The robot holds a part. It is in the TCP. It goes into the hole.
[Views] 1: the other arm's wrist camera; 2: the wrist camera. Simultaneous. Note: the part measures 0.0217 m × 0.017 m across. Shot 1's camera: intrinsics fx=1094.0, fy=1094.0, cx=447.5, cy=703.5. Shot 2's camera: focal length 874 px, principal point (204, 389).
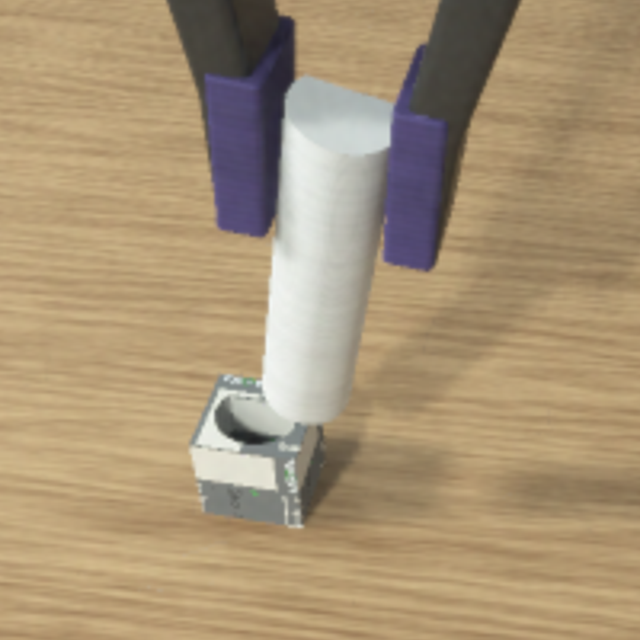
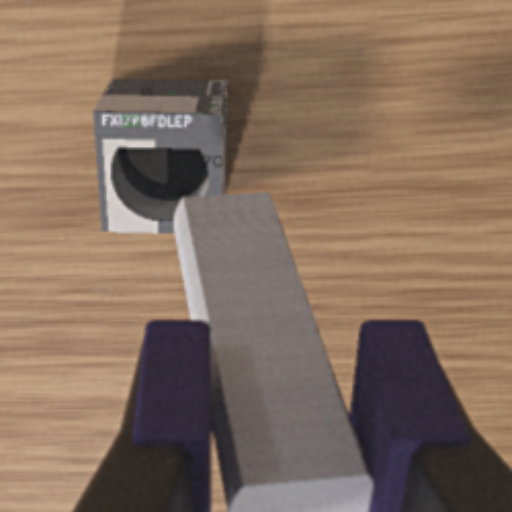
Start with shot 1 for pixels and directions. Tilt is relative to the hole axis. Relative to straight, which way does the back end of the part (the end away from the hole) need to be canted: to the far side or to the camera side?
Far side

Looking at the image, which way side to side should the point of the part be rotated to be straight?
Right

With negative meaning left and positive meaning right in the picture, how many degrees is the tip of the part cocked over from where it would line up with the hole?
-8°

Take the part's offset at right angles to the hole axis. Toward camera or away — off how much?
9 mm toward the camera.

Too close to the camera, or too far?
Too close.

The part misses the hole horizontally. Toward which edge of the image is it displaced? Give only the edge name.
right

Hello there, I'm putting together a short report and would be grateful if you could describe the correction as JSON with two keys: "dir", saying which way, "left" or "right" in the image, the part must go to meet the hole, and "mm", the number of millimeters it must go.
{"dir": "left", "mm": 13}

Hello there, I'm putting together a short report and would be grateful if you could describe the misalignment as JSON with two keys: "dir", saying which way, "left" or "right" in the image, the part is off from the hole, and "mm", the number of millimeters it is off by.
{"dir": "right", "mm": 13}
